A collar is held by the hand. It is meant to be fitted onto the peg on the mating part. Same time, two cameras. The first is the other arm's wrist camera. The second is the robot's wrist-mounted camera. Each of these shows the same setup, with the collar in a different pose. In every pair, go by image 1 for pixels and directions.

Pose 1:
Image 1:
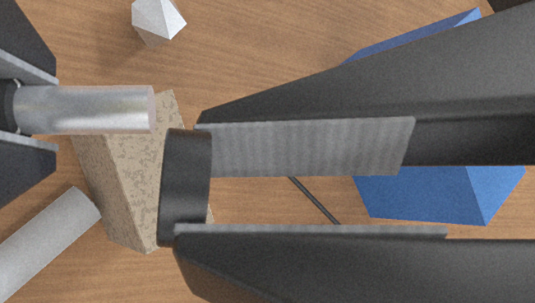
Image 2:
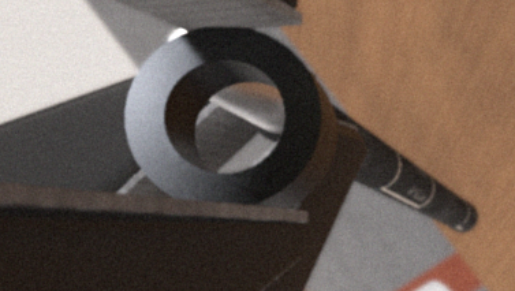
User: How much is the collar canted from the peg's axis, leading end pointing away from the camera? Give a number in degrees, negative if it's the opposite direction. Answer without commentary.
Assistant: -6.5
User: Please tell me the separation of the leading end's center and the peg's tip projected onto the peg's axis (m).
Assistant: 0.001 m

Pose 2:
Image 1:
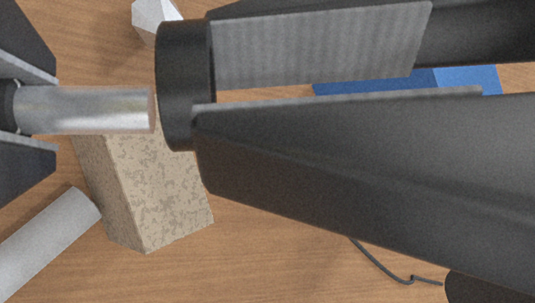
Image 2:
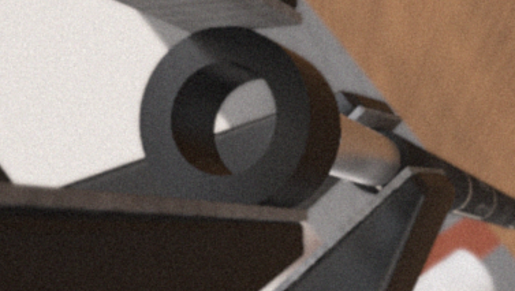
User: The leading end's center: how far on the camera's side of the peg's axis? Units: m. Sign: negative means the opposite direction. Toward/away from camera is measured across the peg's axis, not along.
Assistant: +0.002
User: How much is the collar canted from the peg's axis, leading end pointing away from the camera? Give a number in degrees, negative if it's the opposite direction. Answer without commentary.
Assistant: +1.9
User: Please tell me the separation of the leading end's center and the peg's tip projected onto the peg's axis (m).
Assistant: 0.003 m

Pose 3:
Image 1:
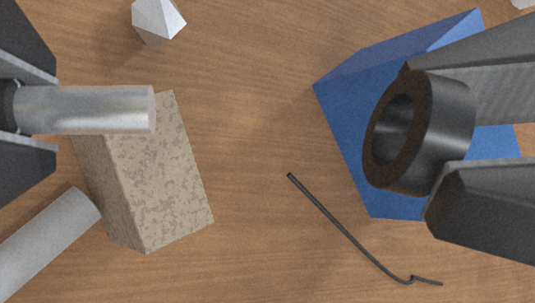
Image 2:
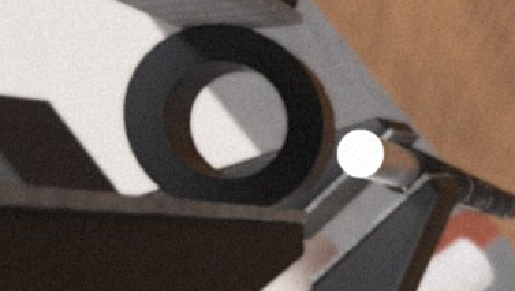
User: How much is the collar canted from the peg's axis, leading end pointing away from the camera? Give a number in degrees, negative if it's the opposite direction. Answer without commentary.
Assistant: -4.4
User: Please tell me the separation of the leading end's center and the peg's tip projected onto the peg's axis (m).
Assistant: 0.032 m

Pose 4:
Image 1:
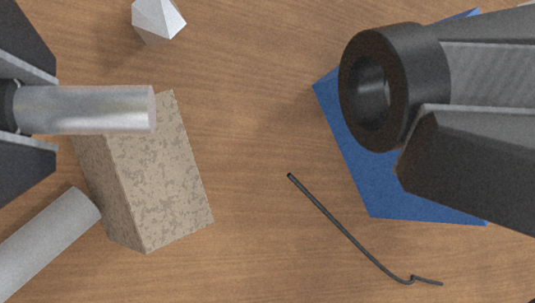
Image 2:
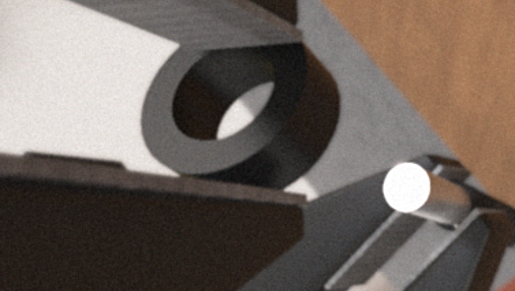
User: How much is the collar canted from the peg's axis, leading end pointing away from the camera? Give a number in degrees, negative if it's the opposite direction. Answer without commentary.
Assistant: -12.8
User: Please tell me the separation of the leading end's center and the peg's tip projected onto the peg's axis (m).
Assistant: 0.028 m

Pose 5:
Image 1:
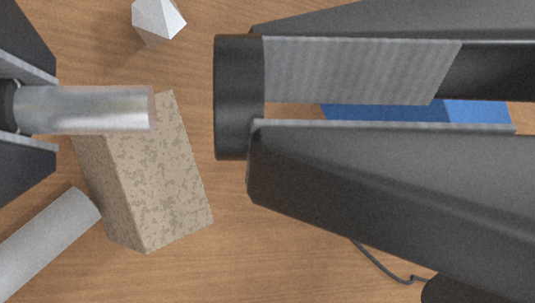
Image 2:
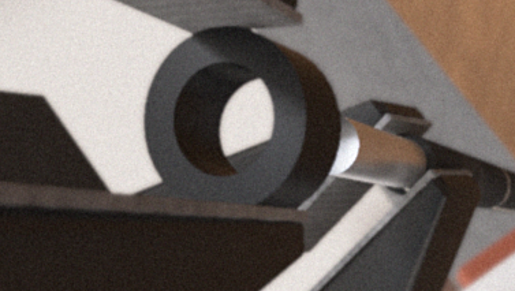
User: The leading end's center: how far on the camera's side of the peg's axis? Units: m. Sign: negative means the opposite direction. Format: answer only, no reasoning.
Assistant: +0.001
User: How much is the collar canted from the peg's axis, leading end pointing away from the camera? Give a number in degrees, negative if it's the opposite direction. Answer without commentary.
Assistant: 0.0
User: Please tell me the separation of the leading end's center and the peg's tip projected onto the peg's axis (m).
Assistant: 0.008 m
